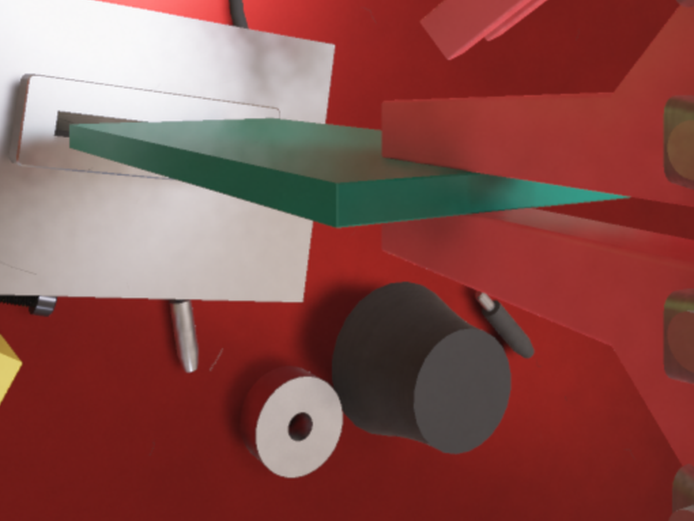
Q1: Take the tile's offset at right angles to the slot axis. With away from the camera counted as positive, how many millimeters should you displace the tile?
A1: 1.2 mm
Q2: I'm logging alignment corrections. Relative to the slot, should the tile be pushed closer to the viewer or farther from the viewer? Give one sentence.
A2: It should be pushed farther from the viewer.
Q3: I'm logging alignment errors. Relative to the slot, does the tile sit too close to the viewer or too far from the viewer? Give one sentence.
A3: It sits too close to the viewer.
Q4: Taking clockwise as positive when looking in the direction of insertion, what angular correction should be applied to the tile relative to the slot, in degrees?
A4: 8°
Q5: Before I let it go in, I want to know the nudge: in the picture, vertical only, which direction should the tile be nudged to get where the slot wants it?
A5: Down
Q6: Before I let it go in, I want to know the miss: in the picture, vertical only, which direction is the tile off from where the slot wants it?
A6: Up
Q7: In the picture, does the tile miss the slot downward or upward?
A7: It misses upward in the picture.
